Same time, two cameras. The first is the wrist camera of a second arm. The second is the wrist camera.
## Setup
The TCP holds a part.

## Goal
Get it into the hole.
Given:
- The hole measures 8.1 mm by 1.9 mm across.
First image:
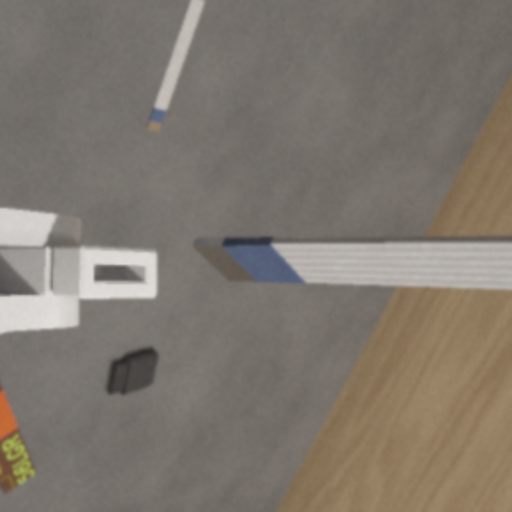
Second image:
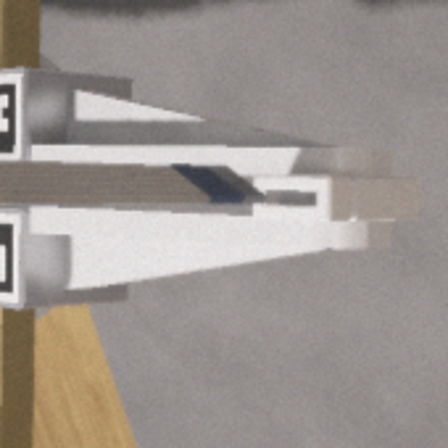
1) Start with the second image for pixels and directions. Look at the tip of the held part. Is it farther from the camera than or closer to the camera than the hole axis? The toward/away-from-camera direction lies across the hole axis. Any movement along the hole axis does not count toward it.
closer
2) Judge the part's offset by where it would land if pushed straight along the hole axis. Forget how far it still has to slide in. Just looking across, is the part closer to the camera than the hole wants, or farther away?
closer
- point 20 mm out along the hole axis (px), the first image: (264, 276)
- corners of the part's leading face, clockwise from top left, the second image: (226, 165), (267, 196), (264, 203), (223, 172)
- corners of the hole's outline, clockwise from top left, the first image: (95, 263), (147, 265), (147, 281), (95, 281)
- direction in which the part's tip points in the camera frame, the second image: [0.71, -0.02, 0.70]
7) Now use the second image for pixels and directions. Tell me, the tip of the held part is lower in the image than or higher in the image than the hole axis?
higher
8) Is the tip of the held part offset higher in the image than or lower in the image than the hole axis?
higher
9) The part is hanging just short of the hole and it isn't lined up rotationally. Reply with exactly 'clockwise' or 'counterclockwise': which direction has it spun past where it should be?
clockwise
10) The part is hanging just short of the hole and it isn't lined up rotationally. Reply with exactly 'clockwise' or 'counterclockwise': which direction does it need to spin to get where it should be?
counterclockwise
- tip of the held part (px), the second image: (245, 184)
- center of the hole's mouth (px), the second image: (289, 197)
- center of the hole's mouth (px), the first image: (122, 273)
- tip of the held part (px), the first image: (212, 260)
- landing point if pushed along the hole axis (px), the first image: (135, 259)
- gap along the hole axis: 11.7 mm
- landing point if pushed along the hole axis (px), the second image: (302, 185)
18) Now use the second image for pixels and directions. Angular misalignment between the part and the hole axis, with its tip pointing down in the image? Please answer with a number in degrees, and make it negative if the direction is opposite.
0
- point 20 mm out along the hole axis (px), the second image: (185, 196)
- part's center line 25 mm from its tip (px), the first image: (436, 262)
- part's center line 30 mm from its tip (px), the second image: (52, 181)
